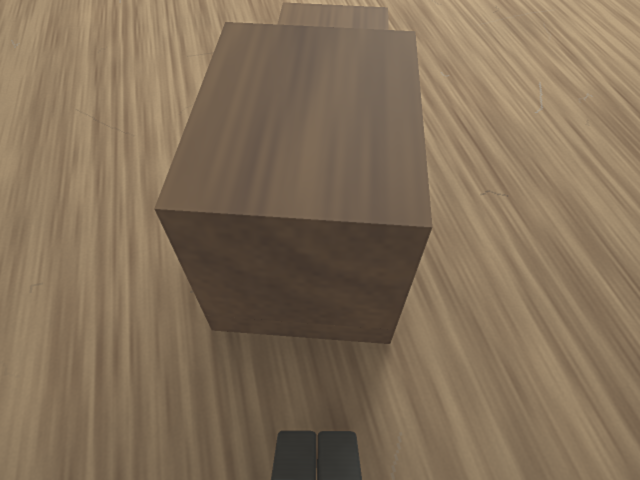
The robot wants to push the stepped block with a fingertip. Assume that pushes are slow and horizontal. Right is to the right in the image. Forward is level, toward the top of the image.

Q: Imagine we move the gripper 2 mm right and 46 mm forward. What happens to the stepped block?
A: It slides along with almost no turn.
